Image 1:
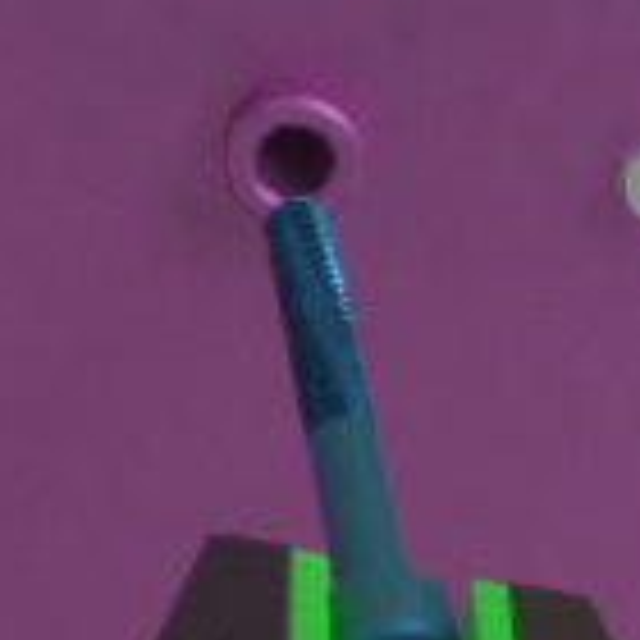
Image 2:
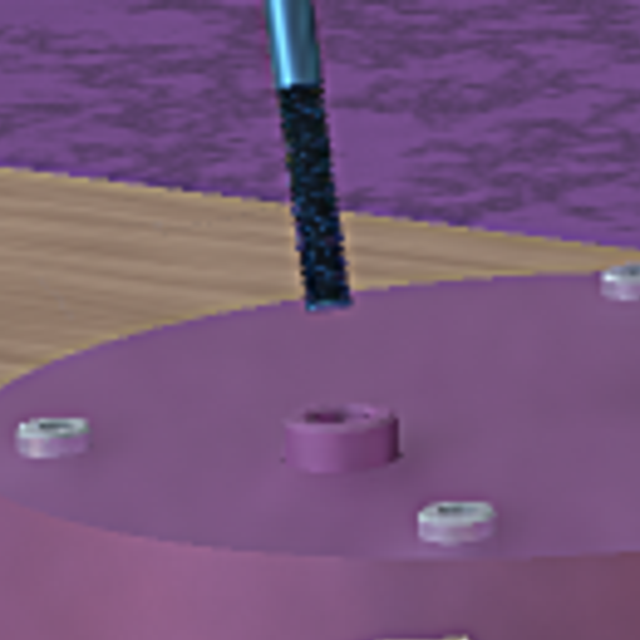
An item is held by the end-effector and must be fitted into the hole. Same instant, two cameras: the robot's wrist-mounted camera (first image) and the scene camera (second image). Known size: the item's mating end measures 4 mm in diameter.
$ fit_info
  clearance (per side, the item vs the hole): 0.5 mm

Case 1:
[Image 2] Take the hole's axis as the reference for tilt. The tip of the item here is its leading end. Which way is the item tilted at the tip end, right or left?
Right
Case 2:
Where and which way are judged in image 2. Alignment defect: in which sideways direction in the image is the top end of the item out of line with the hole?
Left
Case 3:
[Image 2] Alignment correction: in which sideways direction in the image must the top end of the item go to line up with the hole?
Right
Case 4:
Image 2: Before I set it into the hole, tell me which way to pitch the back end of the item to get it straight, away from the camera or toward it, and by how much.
Toward the camera by 20°
